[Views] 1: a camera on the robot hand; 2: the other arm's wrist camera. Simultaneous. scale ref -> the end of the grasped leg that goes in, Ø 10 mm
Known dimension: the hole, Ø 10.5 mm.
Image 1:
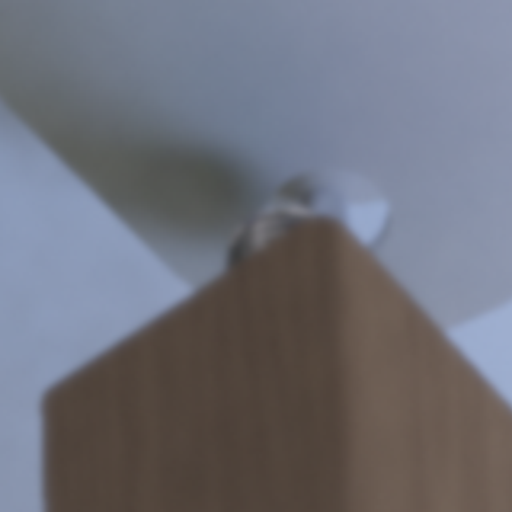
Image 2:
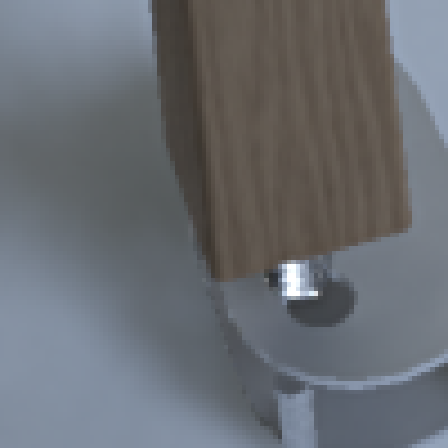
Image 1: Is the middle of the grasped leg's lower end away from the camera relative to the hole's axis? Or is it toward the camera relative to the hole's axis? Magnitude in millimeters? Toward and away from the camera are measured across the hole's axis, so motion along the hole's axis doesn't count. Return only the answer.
toward, 0.3 mm

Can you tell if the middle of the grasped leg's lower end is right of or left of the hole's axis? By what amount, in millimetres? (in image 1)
left, 3.5 mm

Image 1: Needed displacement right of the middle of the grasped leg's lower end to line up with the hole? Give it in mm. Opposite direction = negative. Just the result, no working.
+3.5
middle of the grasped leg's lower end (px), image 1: (285, 253)
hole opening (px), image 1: (327, 221)
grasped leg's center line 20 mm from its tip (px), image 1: (290, 407)
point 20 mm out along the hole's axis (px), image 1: (335, 369)
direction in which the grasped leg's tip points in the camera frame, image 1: [-0.02, -0.69, 0.73]
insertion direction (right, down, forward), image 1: [-0.02, -0.69, 0.73]
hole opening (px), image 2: (320, 298)
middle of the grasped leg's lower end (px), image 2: (296, 272)
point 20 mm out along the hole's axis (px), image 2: (313, 216)
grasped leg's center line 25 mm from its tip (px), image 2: (284, 164)
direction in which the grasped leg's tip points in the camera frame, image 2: [-0.03, 0.60, 0.80]
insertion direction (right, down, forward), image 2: [-0.03, 0.60, 0.80]
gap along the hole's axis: 4.8 mm
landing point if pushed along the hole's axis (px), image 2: (298, 291)
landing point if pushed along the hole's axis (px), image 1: (284, 220)

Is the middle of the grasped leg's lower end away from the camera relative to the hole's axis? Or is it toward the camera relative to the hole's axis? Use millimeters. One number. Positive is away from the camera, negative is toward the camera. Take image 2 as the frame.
+1.7

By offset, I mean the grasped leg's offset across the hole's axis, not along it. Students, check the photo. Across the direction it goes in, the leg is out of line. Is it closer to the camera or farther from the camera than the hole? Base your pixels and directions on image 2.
Farther

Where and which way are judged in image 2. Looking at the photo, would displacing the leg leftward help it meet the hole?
No

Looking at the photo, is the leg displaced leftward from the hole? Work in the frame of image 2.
Yes
